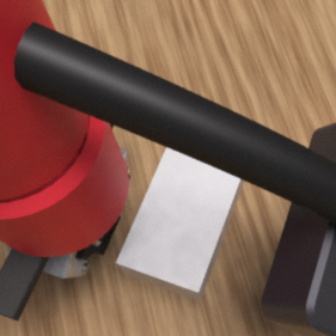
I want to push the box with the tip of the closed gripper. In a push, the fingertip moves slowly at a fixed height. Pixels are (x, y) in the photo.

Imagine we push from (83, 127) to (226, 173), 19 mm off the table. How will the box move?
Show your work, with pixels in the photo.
In the photo, it goes mostly right.
The center of mass is at (186, 215).
The push's line passes above the center of mass.
Pushing right, above the center of mass, turns it clockwise.
Answer: It slides, and turns clockwise by about 50° (seen from above).
